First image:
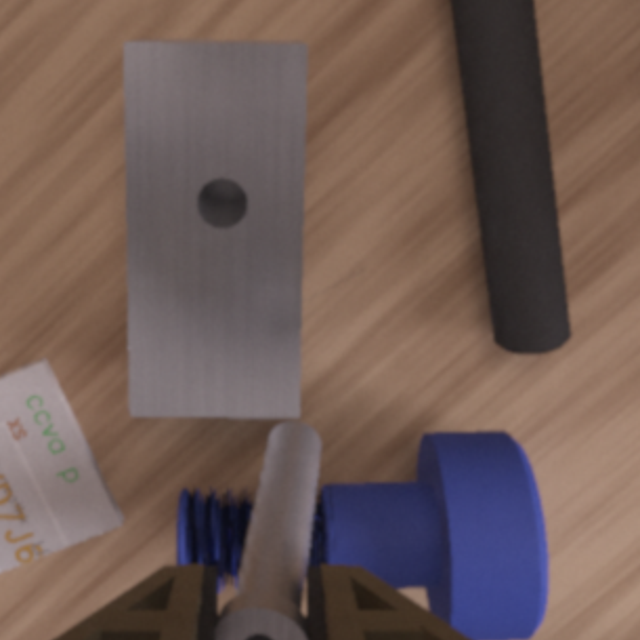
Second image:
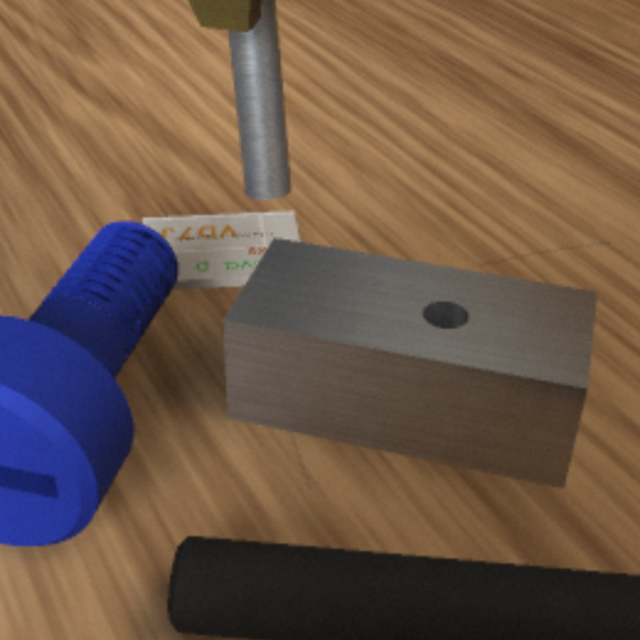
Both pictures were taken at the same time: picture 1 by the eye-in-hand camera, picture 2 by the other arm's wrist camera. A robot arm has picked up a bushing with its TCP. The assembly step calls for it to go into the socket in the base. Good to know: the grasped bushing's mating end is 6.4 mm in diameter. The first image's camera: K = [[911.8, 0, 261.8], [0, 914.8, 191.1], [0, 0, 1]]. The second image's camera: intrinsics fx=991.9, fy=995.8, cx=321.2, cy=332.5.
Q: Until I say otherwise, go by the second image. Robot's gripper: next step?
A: Swing the bushing's back end 6° to the right and 9° toward the viewer, pivoting on its leading end. Shift the bushing 2.64 cm to the right and 0.43 cm away from the viewer. Then guide it straight in.

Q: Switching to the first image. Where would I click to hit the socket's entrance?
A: x=222, y=203

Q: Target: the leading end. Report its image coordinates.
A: x=294, y=444

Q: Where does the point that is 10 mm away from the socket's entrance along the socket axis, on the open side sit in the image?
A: x=219, y=219

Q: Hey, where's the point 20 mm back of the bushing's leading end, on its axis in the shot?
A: x=275, y=557

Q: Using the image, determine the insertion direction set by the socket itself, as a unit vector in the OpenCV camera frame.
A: [0.00, -0.19, 0.98]

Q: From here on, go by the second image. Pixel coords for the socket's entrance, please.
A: x=445, y=314

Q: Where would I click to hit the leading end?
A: x=268, y=191

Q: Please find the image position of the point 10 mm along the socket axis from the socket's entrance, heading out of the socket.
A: x=452, y=259

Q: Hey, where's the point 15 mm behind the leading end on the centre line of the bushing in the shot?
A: x=257, y=81

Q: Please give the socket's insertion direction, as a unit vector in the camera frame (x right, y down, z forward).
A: [-0.02, 0.80, 0.60]

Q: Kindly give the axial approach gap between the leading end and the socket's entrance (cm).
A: 2.21 cm

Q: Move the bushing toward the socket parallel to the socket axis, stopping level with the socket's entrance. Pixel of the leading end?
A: x=269, y=322

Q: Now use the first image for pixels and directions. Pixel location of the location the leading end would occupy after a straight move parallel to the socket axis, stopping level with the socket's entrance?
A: x=289, y=373
